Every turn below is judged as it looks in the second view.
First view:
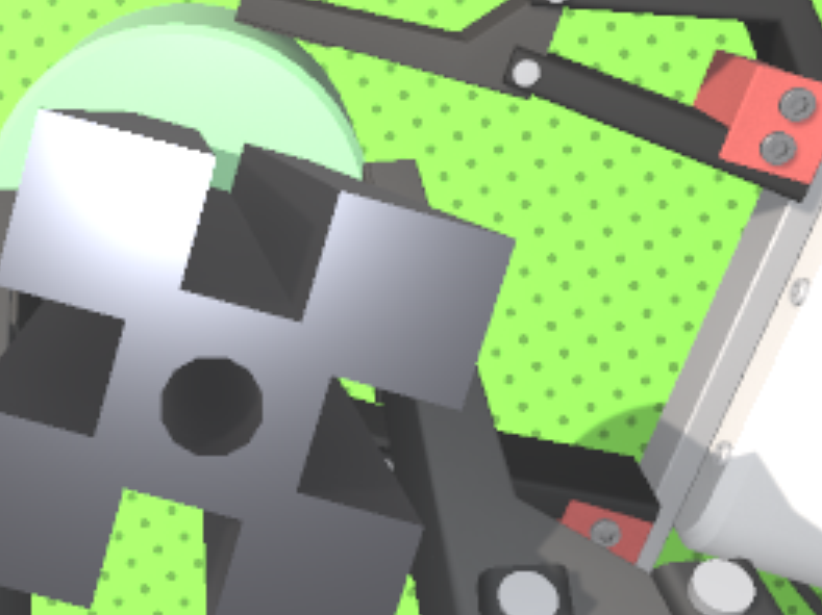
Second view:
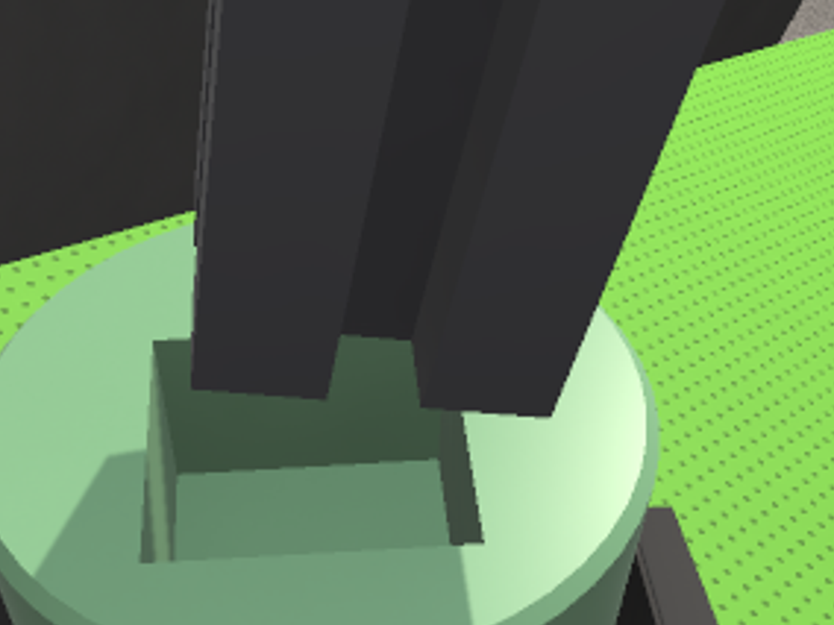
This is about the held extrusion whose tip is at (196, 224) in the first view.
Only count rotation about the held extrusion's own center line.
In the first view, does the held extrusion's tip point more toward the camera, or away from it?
Away

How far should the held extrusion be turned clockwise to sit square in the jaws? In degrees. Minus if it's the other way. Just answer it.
-19

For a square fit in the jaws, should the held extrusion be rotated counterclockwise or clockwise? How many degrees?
19° counterclockwise
